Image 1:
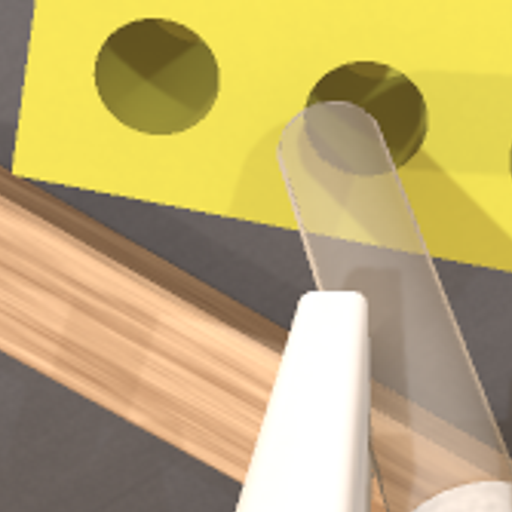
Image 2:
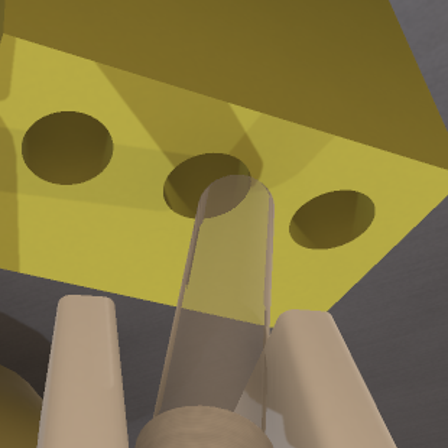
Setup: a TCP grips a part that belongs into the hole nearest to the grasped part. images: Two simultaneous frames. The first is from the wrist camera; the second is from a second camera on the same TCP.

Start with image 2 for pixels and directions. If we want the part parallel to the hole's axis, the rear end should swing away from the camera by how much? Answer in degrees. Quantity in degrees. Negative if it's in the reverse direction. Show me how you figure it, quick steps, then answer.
If it were straight, the part would be seen about 46° from end-on
It's seen about 26° from end-on
Its rear end leans 46 - 26 = 20° towards the camera, so its tip points away from the camera
Answer: +20
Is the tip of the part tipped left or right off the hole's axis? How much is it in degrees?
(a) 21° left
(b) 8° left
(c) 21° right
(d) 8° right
d
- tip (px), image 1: x=327, y=139
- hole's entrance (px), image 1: x=366, y=119
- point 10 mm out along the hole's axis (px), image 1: x=358, y=171
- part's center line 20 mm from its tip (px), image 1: x=389, y=315
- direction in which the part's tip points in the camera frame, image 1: [-0.28, -0.56, 0.78]
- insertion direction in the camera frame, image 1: [0.00, -0.34, 0.94]
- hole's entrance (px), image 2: x=206, y=187
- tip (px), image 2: x=236, y=206
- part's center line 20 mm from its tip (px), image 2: x=223, y=306
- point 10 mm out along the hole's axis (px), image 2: x=217, y=254
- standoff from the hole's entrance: 3.1 mm
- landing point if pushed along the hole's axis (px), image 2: x=232, y=186
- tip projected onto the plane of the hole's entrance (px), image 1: x=330, y=124
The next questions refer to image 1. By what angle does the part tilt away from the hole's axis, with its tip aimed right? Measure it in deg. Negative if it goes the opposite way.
-18
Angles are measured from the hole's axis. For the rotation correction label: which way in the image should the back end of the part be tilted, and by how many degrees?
Left, 18°
